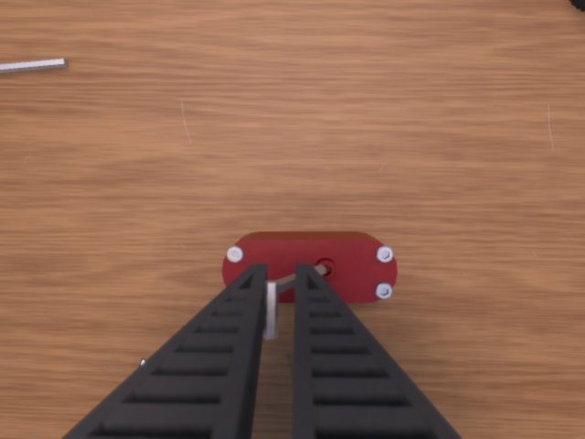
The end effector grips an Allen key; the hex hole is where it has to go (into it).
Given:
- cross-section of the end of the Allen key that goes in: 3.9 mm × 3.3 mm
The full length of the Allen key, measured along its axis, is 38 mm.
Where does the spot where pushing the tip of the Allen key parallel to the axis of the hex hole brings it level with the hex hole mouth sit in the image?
[319, 262]
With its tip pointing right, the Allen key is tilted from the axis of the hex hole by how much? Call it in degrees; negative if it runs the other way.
25
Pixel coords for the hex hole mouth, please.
[325, 270]
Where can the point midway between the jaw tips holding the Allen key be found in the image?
[281, 278]
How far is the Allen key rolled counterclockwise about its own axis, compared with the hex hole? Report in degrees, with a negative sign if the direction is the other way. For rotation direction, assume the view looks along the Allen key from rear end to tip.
0
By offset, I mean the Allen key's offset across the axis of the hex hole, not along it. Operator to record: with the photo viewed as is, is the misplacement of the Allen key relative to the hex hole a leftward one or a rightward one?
Leftward
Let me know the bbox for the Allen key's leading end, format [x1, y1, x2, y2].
[316, 264, 326, 275]
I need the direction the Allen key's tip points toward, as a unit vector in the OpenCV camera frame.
[0.43, -0.02, 0.90]
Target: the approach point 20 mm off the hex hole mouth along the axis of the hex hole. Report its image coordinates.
[330, 285]
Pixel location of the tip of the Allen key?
[321, 269]
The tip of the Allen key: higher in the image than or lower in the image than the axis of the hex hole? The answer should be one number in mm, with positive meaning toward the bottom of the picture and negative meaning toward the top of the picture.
-3
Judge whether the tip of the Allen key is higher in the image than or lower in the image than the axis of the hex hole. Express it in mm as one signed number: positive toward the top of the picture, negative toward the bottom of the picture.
3
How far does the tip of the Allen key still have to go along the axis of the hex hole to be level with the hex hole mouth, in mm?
Unclear from nearly end-on: roughly 6 to 21 mm. A side view would settle it.
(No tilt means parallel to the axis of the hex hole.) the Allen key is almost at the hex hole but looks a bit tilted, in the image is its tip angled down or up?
its tip is angled down.
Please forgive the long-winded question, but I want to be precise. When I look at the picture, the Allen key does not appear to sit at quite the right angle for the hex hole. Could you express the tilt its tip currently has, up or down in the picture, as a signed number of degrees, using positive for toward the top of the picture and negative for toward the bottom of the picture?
-5°
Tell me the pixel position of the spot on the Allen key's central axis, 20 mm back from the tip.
[297, 279]
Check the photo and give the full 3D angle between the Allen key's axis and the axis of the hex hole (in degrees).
25
